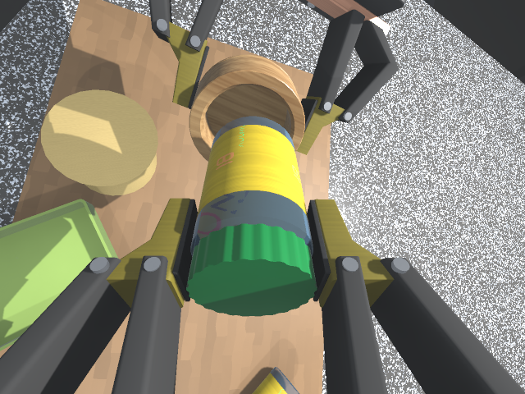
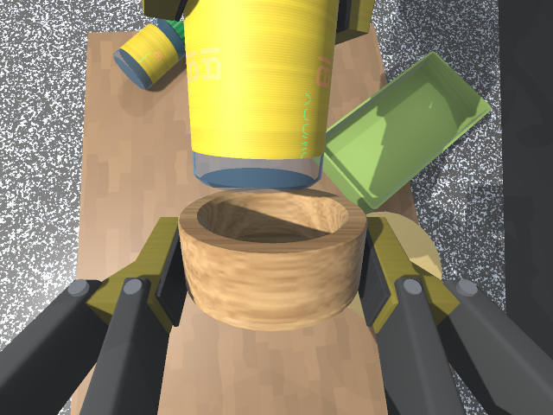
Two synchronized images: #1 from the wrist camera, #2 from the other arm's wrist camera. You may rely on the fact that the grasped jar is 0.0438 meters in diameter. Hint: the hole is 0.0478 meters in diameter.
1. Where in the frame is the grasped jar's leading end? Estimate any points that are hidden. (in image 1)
(253, 152)
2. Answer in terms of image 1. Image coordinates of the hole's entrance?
(247, 131)
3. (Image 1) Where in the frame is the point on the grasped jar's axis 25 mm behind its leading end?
(252, 183)
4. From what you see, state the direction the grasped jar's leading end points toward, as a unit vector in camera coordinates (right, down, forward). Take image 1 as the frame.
[-0.01, -0.72, 0.70]
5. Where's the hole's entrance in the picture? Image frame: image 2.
(272, 209)
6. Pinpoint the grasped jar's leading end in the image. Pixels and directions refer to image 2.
(258, 177)
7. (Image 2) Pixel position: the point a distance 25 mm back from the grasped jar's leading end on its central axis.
(259, 101)
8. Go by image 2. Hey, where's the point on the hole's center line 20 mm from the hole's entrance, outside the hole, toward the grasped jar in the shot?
(272, 150)
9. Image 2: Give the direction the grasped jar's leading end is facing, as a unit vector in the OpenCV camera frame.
[-0.04, 0.94, 0.33]
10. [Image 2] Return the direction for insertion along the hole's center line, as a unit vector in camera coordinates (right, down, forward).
[0.00, 0.94, 0.35]
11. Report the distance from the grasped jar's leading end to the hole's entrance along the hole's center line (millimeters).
10 mm
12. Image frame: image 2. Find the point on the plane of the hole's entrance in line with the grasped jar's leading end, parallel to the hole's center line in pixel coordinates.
(258, 204)
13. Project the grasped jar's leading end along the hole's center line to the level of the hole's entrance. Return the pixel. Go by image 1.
(252, 142)
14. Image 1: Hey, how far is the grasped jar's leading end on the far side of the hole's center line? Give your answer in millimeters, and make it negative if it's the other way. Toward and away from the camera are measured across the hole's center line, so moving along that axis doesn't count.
7
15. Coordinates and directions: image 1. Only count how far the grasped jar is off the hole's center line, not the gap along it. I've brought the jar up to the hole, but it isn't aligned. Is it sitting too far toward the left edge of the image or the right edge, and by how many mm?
The right edge, 2 mm
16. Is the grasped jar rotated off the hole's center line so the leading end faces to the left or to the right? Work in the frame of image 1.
Right
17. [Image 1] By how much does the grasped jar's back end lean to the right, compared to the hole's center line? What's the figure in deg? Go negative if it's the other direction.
-2
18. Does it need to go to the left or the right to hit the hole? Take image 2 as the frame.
right
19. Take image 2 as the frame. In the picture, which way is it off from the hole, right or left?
left
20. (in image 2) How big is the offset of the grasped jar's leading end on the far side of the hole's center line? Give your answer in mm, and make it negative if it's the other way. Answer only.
5
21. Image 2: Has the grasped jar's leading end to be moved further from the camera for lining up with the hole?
No
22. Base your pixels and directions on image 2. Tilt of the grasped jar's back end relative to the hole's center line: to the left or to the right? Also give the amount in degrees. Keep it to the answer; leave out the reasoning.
Right, 2°
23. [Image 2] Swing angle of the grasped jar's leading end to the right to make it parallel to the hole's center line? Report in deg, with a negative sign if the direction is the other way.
2
